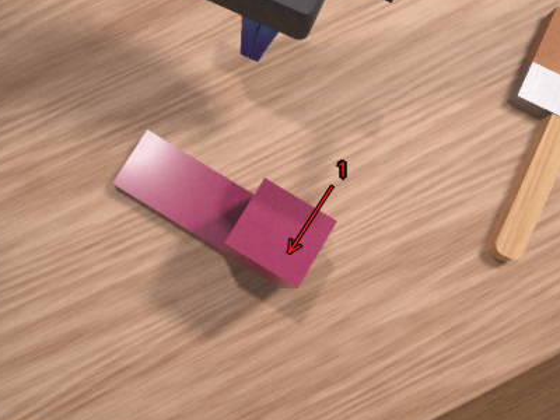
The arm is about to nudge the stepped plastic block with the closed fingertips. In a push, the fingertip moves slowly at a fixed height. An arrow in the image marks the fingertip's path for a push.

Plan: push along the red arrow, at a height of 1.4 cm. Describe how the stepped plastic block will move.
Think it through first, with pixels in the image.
The push goes from (331, 186) to (289, 252).
In the image, it goes mostly down.
The center of mass is at (252, 226).
The push's line passes right of the center of mass.
Pushing down, right of the center of mass, turns it clockwise.
Answer: It slides, and turns clockwise by about 20° (seen from above).
